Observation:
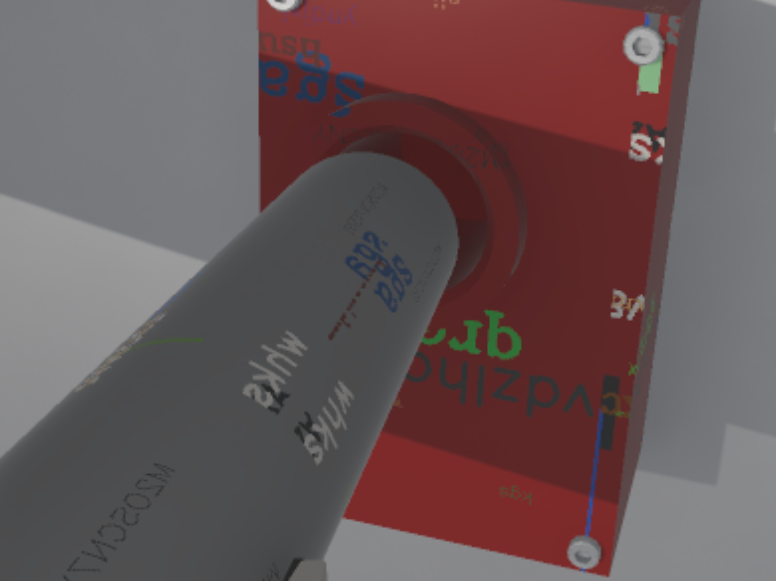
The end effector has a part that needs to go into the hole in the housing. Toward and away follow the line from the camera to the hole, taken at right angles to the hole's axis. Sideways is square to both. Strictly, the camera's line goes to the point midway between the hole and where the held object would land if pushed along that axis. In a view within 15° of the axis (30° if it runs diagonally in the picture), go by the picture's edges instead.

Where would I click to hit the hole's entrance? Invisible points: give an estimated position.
[398, 220]
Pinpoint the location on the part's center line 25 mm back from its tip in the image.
[318, 308]
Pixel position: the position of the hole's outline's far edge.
[343, 271]
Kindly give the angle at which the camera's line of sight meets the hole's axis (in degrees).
33
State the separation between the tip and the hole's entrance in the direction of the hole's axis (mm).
10.6
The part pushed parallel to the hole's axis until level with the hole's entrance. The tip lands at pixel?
[394, 213]
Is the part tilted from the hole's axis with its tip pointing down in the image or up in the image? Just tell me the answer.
Up
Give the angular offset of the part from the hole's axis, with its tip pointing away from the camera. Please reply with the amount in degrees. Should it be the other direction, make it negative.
7
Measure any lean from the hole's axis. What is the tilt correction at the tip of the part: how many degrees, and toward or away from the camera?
7° toward the camera
